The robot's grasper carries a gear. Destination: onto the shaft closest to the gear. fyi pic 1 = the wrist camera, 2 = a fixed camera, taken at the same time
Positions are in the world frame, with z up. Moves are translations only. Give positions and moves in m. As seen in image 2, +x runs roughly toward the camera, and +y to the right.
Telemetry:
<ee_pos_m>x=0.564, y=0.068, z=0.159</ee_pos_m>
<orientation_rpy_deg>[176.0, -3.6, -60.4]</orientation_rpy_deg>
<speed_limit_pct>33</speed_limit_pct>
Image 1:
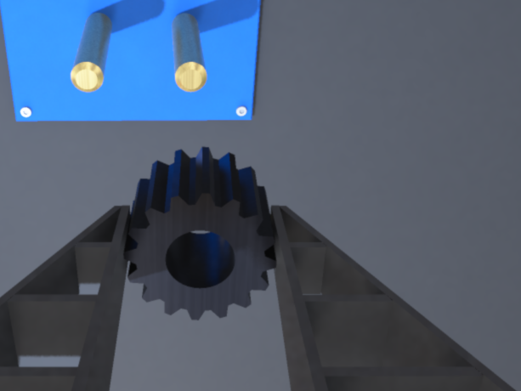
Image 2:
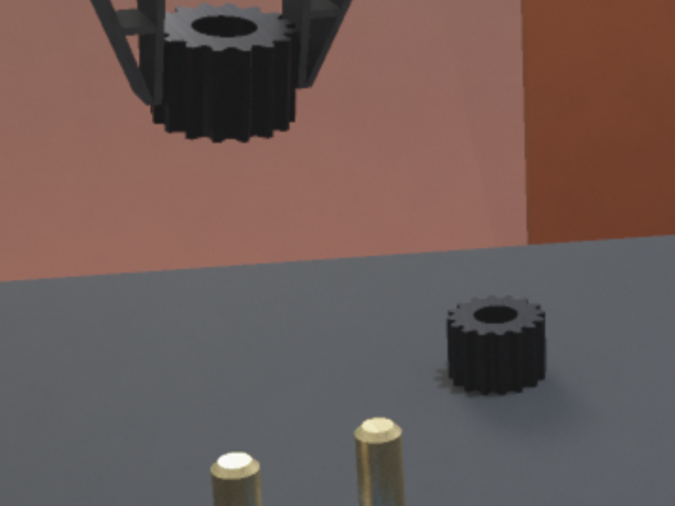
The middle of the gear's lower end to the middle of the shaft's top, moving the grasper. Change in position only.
x=-0.004, y=-0.005, z=-0.090
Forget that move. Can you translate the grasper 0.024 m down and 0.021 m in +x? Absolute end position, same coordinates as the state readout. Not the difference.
x=0.585, y=0.068, z=0.135
